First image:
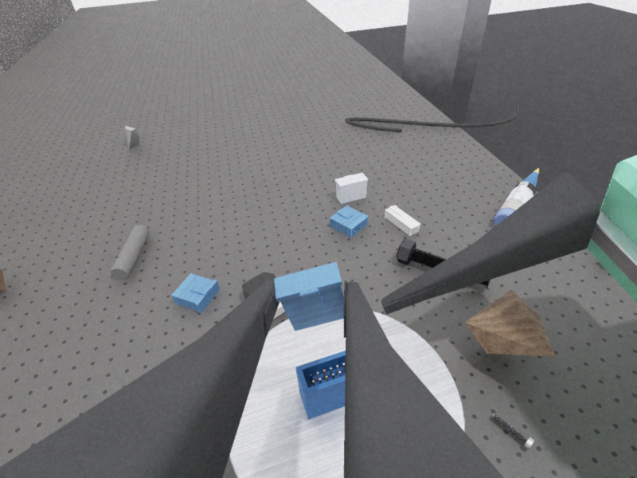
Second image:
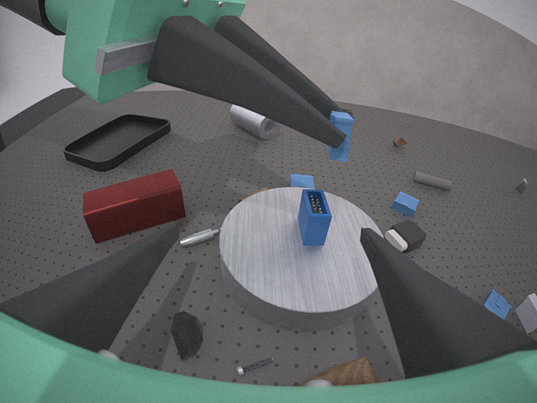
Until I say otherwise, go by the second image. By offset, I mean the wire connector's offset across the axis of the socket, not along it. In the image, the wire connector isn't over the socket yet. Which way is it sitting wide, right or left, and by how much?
Right, 5.1 mm
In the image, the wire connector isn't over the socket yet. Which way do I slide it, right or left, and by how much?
Left, 5.1 mm
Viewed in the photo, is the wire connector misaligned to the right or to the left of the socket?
Right
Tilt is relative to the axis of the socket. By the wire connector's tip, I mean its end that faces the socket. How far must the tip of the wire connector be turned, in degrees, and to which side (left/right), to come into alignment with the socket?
3 degrees, left
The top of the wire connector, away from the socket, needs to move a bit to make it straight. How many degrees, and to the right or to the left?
3° to the right
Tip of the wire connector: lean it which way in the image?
Left
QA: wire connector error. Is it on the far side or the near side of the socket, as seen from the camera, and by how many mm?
Far side, 2.2 mm
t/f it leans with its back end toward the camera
false
